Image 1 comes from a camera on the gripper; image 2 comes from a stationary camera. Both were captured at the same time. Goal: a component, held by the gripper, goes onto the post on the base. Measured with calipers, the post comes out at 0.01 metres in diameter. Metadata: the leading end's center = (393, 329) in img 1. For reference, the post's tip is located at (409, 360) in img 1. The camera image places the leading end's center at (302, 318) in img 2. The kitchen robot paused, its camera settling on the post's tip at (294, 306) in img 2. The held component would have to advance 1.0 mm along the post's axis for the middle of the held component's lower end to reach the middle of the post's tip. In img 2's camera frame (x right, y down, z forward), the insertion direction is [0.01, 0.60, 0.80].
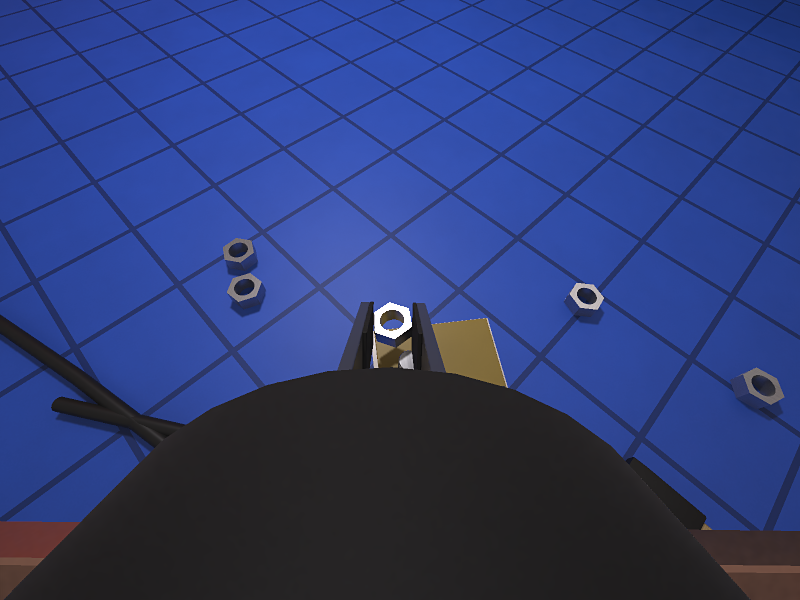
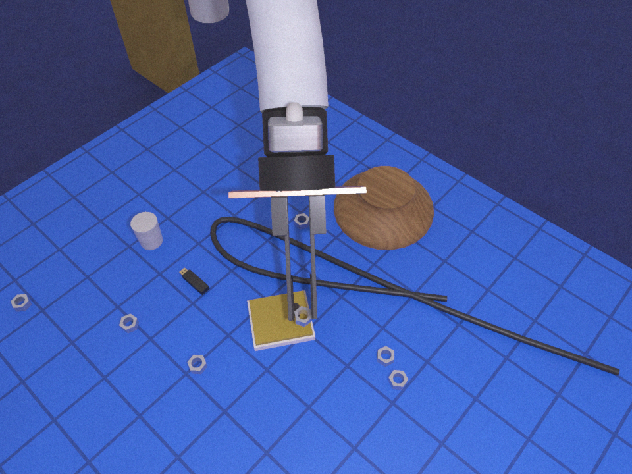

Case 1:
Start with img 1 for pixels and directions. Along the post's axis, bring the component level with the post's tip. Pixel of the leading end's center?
(393, 330)
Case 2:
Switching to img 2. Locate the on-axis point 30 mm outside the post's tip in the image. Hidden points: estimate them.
(293, 291)
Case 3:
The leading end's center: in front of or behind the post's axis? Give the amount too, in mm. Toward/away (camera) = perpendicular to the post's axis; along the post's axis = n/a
In front, 14.3 mm
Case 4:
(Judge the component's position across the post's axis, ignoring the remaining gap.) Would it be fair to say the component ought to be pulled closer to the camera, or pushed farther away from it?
pushed
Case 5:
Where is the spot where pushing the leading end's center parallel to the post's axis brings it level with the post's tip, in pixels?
(302, 318)
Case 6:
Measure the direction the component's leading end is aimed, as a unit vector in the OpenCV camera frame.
[-0.08, 0.56, 0.82]
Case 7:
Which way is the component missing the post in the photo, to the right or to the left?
It's missing it to the right.
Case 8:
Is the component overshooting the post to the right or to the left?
right
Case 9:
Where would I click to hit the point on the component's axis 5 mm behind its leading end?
(302, 316)
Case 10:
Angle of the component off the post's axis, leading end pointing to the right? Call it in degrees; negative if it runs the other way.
-5
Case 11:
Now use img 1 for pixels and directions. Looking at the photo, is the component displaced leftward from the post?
Yes
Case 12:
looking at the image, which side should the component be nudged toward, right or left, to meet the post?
right
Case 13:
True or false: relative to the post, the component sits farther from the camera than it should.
True
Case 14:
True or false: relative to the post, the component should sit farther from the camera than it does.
False
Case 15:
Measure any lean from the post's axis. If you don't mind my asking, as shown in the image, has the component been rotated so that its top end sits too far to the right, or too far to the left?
Its top end sits 5° too far to the left.
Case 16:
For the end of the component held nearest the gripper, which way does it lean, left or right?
left
